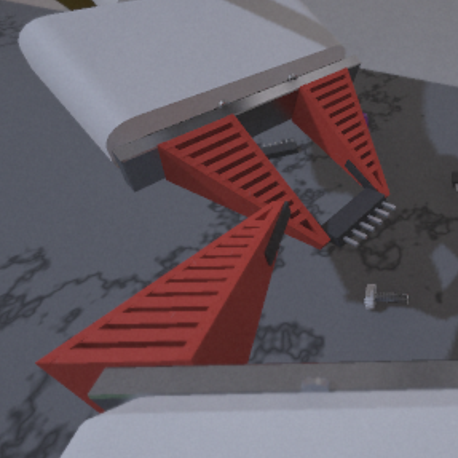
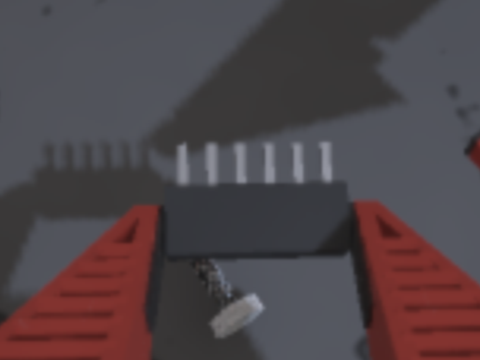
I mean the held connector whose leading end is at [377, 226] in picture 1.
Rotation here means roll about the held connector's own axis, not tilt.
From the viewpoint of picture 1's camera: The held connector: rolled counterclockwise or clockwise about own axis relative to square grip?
counterclockwise

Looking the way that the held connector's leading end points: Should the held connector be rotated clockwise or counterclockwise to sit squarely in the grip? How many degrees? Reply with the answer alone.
counterclockwise, 4 degrees

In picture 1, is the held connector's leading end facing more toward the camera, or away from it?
toward
